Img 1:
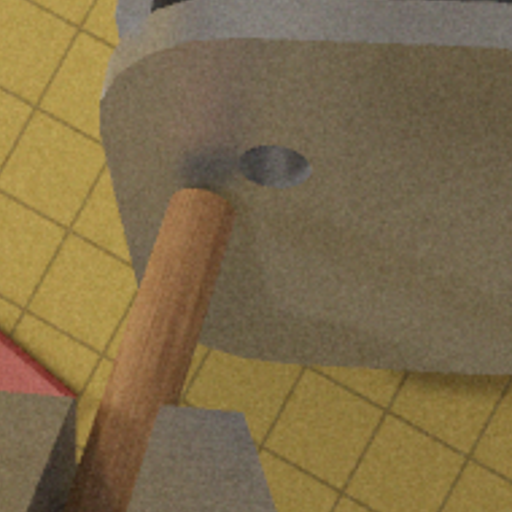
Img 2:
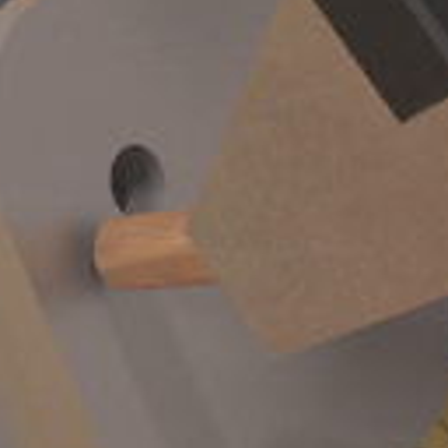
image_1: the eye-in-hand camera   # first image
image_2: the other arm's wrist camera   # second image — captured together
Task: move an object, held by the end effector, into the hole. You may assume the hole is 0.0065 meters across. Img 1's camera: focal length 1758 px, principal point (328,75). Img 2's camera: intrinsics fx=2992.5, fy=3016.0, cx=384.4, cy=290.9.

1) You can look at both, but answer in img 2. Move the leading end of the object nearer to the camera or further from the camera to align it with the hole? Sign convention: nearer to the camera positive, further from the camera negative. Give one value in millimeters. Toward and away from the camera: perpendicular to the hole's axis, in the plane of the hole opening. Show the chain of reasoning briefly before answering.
Img 2: tip at (125,253), hole at (138,183)
Img 1: tip at (203,209), hole at (274,167)
Let g be the gap along the axis, d the offset away from img 2's camera, and s the offset downward in img 2
s ≈ 5.5 mm
In img 2 it looks -2.0 mm out along the axis: 0.7 g + 0.72 d - 0.01 s = -2.0
In img 1 it looks -5.8 mm across the axis (right is positive): 0.99 d - 0.16 s = -5.8
Solving: g = 2.3 mm, d = -5.0 mm
=> -5.0
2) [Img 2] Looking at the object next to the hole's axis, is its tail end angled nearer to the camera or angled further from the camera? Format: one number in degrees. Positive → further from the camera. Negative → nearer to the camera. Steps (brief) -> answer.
Tip at (125,253)
10 mm back along its center line: (198,246)
If it were straight, that would be at (210,239)
The difference has a component of 12.0 px nearer to the camera
At about 8.85 px/mm, that's 12.0 / 8.85 = 1.4 mm
Its tail end leans asin(1.4 / 10) = 8° that way, so its tip points further from the camera
=> -8
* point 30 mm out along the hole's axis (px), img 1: (233,483)
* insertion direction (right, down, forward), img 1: [0.09, -0.78, 0.62]
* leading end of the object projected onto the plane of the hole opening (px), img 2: (106,255)
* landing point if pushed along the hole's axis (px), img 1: (206,188)
